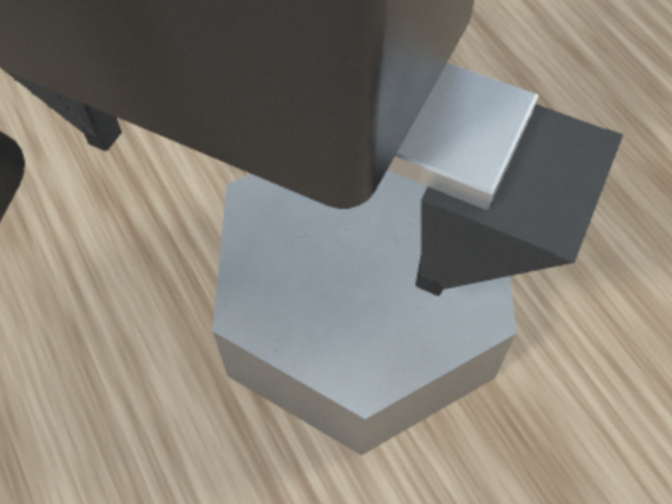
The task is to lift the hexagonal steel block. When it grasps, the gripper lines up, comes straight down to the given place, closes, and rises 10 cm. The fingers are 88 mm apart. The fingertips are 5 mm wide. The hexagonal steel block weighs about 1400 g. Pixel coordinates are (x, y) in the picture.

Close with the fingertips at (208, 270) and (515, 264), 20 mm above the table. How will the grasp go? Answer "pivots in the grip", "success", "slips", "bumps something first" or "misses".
success
